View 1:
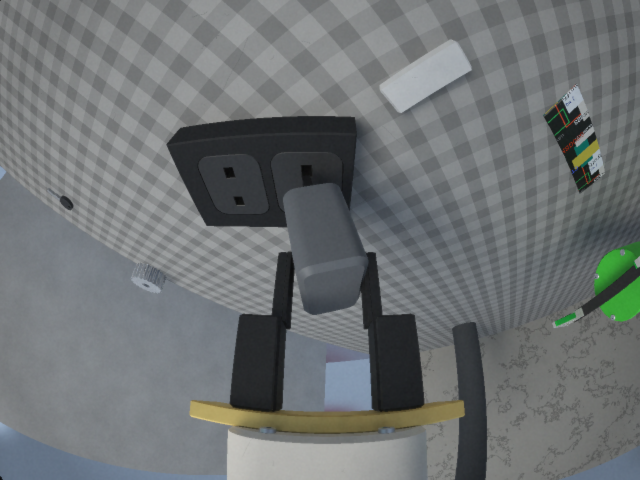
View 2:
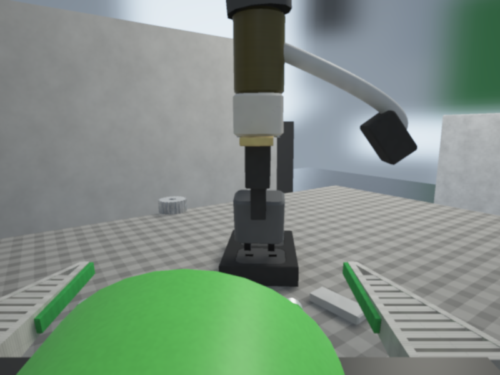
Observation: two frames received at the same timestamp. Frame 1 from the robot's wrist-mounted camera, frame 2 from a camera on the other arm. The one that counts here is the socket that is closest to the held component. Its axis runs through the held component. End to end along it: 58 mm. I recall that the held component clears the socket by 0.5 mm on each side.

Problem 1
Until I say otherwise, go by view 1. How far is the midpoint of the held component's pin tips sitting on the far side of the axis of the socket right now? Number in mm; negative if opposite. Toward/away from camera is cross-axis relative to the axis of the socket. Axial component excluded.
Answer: 1.4
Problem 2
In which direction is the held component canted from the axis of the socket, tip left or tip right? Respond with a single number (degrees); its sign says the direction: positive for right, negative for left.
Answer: -15
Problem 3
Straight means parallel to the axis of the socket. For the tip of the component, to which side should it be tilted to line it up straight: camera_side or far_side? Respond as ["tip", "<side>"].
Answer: ["tip", "camera_side"]
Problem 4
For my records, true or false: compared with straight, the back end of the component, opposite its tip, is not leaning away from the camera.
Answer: True
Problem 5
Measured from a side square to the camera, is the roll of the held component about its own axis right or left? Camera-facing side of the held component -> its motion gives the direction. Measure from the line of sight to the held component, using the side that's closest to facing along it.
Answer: Right
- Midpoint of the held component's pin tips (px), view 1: [307, 195]
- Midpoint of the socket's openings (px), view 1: [307, 187]
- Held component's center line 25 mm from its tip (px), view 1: [316, 231]
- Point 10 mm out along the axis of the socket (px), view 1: [306, 200]
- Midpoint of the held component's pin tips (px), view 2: [259, 250]
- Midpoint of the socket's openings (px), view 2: [260, 255]
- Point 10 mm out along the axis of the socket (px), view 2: [260, 245]
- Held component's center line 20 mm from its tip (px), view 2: [259, 232]
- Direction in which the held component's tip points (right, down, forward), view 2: [0.02, 0.90, 0.43]
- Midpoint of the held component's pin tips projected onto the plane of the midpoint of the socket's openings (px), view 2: [259, 255]
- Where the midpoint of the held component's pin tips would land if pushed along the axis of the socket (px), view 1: [308, 189]
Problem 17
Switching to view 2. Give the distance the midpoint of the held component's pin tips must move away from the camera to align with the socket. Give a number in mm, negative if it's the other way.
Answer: 0.0
